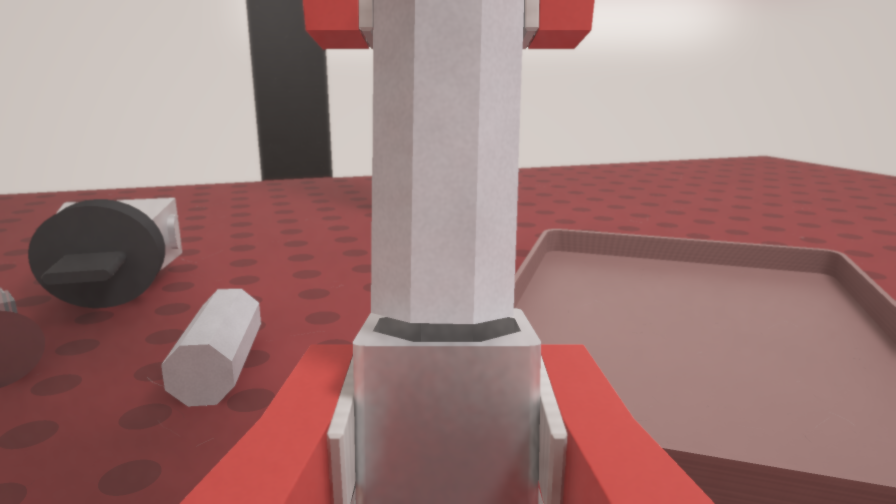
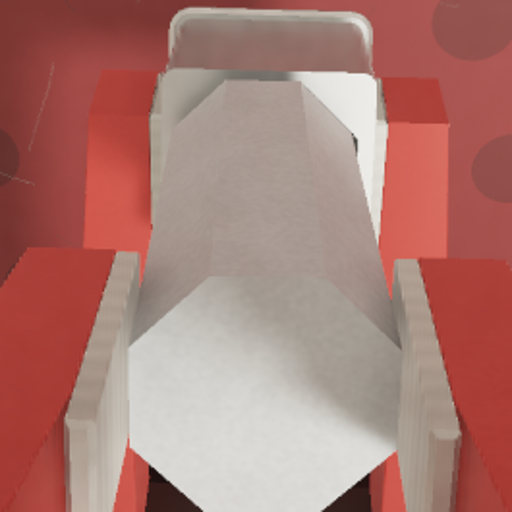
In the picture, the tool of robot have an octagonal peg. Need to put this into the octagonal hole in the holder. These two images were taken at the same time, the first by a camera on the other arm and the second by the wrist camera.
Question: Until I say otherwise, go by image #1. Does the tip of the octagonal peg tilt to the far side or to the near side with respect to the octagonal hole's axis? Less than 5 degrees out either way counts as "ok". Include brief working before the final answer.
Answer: Tip at (442, 308)
30 mm back along its center line: (446, 133)
If it were straight, that would be at (442, 133)
The difference has a component of 0.0 px to the far side
At about 0.52 px/mm, that's 0.0 / 0.52 = 0.0 mm
Its tail end leans asin(0.0 / 30) = 0° that way
=> ok
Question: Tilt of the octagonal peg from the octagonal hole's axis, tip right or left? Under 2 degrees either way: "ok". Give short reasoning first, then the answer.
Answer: Tip at (442, 308)
30 mm back along its center line: (446, 133)
If it were straight, that would be at (442, 133)
The difference has a component of 3.9 px right
At about 5.92 px/mm, that's 3.9 / 5.92 = 0.7 mm
Its tail end leans asin(0.7 / 30) = 1° that way, so its tip points left
=> ok
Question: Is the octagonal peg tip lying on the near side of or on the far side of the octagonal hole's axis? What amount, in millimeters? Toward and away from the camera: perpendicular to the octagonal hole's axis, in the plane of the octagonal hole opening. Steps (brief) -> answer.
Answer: Image #1: tip at (442, 308), octagonal hole at (447, 324)
Image #2: tip at (261, 165), octagonal hole at (267, 171)
Let g be the gap along the axis, d the offset away from image #1's camera, and s the offset to the right in image #1
s ≈ -0.8 mm
In image #1 it looks 2.7 mm out along the axis: 0.98 g + 0.22 d = 2.7
In image #2 it looks -0.8 mm out along the axis: 0.36 g - 0.93 d - 0.01 s = -0.8
Solving: g = 2.4 mm, d = 1.8 mm
=> 1.8 mm to the far side
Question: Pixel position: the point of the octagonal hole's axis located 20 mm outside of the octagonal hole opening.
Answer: (447, 207)
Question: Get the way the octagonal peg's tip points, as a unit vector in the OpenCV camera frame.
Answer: [-0.02, 0.99, 0.11]
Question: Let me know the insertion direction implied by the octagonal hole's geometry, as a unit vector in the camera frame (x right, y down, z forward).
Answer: [0.00, 0.99, 0.11]
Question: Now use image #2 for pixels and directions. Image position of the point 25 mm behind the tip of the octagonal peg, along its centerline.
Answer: (262, 244)
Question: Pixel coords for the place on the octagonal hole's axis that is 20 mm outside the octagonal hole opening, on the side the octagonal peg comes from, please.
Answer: (265, 232)
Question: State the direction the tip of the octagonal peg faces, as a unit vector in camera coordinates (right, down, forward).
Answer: [-0.02, -0.30, 0.96]
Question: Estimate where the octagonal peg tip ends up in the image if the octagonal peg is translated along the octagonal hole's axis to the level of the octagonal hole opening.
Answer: (261, 159)
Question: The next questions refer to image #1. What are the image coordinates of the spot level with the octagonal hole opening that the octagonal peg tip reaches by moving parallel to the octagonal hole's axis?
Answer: (442, 322)
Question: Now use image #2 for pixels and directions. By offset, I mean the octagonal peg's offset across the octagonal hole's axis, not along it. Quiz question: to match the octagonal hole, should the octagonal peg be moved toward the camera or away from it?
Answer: Away from it
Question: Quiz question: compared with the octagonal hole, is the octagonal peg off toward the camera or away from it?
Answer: Toward it
